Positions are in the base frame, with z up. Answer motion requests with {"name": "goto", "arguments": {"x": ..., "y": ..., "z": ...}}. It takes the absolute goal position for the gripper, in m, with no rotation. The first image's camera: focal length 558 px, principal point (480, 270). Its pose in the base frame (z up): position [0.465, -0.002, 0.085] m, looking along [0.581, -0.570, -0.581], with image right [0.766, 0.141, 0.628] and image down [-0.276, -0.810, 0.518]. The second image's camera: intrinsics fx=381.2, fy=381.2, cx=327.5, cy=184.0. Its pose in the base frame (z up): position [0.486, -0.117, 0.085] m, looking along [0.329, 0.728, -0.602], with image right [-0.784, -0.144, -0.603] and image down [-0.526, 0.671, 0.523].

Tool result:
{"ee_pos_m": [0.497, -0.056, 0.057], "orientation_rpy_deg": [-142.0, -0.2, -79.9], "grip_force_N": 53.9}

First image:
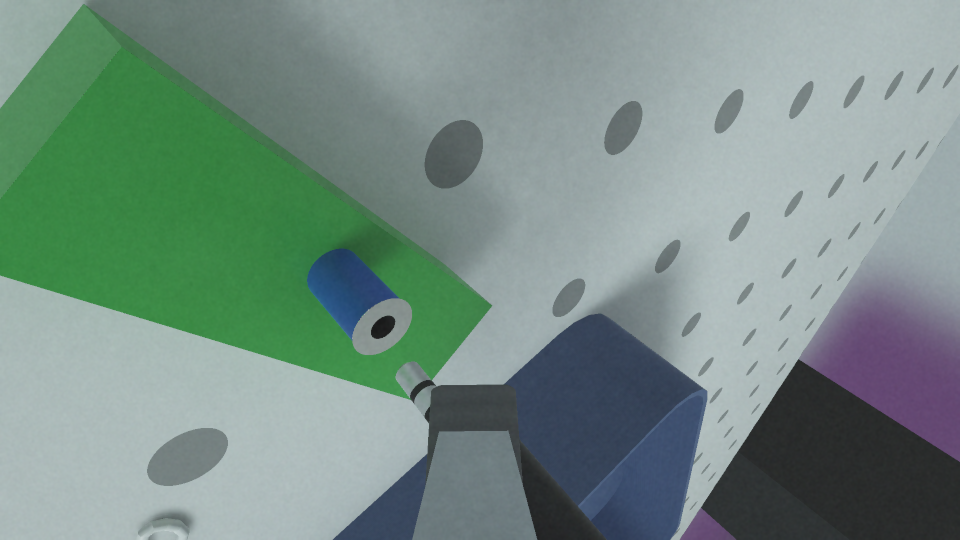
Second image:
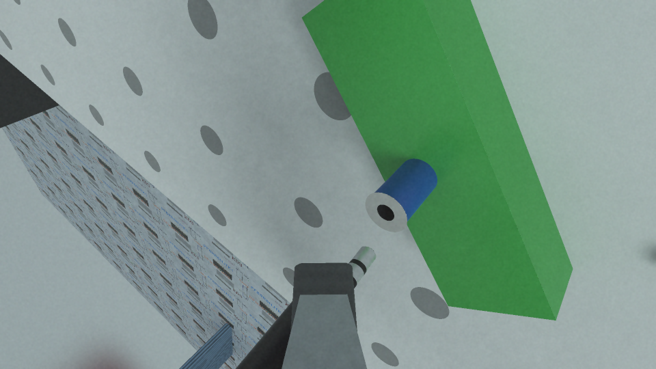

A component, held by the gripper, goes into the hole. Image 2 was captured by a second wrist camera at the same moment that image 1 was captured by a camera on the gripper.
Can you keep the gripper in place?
{"name": "goto", "arguments": {"x": 0.497, "y": -0.056, "z": 0.057}}
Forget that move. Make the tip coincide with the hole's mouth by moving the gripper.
{"name": "goto", "arguments": {"x": 0.500, "y": -0.057, "z": 0.047}}
